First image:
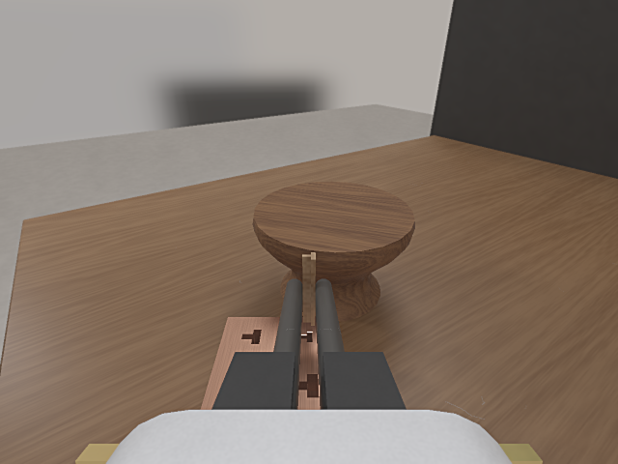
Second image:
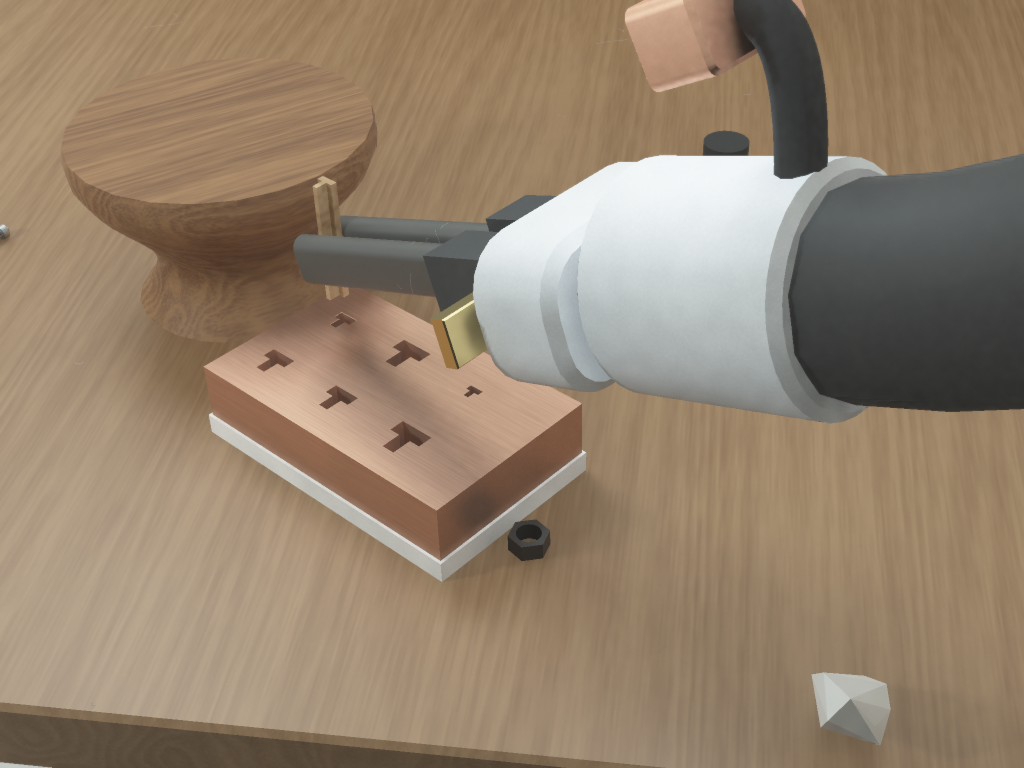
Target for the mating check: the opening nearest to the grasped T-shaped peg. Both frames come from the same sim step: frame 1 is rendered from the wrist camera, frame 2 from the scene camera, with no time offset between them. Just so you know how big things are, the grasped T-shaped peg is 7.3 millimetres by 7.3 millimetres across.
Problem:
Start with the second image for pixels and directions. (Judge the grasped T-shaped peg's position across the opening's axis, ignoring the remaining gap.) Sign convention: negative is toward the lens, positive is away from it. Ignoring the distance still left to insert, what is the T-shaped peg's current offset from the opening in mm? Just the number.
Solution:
4.1

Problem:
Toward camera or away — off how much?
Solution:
4.1 mm away from the camera.

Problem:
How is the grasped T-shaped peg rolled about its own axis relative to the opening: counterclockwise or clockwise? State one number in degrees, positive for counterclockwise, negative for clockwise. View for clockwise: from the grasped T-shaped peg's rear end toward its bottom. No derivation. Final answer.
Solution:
0

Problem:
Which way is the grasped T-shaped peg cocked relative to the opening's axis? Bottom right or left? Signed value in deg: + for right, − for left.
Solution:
0

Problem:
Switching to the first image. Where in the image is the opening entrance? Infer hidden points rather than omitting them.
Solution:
(305, 336)

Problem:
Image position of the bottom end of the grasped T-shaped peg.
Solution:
(309, 321)

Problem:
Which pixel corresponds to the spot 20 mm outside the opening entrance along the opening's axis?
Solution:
(305, 312)

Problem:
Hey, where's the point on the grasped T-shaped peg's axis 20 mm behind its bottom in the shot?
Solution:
(309, 296)

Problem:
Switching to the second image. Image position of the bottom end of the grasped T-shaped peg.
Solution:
(335, 295)

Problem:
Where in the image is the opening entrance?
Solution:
(340, 321)

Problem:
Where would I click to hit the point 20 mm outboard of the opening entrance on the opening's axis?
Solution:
(335, 277)

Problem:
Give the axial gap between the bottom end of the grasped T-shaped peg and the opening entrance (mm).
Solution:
9.4

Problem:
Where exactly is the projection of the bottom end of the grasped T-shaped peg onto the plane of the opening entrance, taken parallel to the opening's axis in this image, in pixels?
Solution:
(338, 315)

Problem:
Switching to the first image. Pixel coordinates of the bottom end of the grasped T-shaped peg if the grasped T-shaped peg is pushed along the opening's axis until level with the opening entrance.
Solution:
(309, 332)
